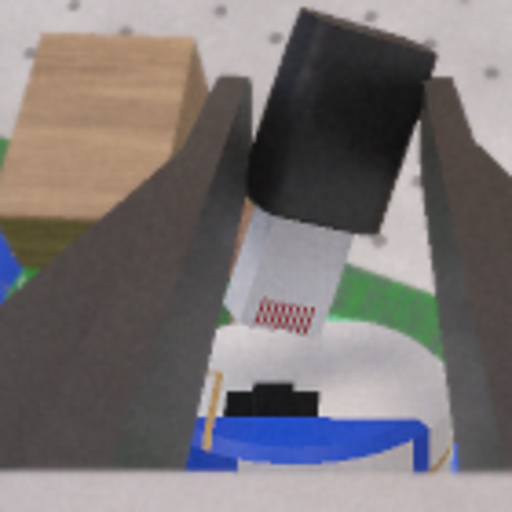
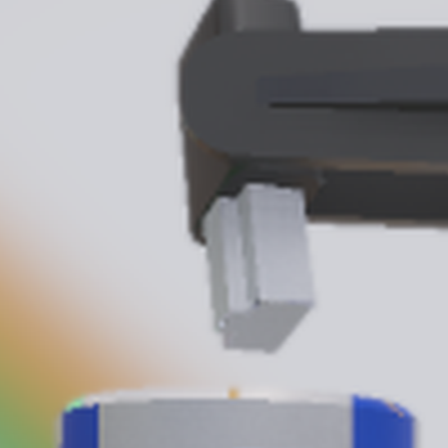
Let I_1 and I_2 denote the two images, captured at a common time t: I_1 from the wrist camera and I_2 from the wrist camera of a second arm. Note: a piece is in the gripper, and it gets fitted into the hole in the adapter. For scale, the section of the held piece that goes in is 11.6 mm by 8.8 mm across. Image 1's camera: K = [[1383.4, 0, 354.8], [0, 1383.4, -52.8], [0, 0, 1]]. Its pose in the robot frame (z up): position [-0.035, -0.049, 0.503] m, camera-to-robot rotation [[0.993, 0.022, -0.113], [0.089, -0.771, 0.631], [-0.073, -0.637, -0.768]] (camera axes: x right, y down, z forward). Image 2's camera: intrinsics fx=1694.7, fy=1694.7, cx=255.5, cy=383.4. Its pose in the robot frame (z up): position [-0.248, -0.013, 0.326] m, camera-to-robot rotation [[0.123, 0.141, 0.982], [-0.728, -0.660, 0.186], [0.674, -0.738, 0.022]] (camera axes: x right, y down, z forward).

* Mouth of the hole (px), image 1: (271, 403)
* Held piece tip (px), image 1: (270, 322)
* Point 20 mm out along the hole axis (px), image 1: (271, 253)
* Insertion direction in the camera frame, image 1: [0.00, 0.99, 0.15]
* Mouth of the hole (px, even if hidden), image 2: (313, 407)
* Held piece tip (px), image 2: (268, 328)
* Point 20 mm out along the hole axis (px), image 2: (315, 229)
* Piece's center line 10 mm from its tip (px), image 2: (260, 250)
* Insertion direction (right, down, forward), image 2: [-0.02, 0.99, -0.14]
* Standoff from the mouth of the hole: 8.7 mm
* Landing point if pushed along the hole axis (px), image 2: (267, 406)
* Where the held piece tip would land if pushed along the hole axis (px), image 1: (270, 385)

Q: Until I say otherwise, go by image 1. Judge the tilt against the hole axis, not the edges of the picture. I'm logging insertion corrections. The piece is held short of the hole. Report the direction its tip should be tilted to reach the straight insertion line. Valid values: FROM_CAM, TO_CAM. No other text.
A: FROM_CAM

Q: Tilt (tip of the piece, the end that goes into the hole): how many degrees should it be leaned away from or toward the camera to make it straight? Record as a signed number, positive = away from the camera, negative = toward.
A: 5.7°

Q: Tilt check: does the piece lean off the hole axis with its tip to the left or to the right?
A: Left

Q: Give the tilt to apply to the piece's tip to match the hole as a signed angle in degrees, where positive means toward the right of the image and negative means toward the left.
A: +18.8°

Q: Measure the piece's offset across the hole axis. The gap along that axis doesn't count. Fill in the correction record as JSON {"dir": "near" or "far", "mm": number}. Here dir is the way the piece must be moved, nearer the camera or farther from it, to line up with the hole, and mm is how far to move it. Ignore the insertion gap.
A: {"dir": "near", "mm": 5.1}

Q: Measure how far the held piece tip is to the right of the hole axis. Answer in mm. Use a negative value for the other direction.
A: -0.1

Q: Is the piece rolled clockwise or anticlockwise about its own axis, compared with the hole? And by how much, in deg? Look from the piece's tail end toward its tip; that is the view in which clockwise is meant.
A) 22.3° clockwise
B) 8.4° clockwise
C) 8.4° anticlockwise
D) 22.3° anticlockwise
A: D

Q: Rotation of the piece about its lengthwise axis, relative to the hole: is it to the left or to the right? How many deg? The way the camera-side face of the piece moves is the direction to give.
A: 22.3° right

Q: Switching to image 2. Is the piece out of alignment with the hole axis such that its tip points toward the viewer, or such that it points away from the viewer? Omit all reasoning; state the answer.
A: Toward

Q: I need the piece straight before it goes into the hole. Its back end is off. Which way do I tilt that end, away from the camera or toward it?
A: Toward the camera.
